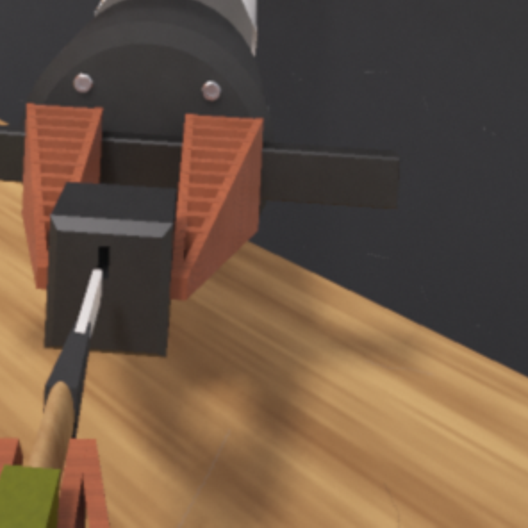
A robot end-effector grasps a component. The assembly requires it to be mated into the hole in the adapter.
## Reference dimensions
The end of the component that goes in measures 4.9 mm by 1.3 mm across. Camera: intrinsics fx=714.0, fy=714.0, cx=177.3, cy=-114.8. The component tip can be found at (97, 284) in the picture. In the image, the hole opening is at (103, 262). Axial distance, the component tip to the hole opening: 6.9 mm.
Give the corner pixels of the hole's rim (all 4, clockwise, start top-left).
(98, 245), (110, 246), (108, 279), (97, 278)

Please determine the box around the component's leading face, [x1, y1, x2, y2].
[92, 269, 101, 300]

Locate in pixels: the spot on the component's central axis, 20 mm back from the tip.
(73, 367)

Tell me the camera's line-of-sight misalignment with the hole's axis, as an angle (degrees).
29 degrees

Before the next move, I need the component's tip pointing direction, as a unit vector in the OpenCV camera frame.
[0.04, 0.01, 1.00]

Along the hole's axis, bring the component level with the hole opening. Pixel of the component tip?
(103, 262)

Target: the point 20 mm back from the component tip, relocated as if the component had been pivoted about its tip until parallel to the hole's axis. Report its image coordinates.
(74, 367)

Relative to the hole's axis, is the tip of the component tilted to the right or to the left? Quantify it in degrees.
0 degrees
